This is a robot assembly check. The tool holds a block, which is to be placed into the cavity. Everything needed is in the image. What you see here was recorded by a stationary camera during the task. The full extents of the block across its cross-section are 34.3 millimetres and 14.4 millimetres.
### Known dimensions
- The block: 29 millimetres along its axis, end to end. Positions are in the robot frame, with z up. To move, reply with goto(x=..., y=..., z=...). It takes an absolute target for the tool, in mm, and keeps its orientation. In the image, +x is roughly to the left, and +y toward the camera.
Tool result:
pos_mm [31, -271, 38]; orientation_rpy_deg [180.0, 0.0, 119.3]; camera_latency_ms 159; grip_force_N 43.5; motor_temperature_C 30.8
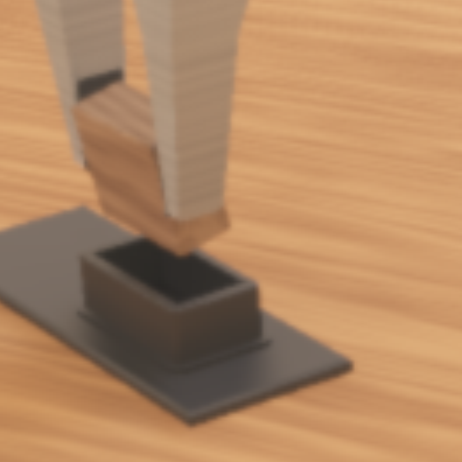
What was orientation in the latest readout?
[180.0, 0.0, 119.3]
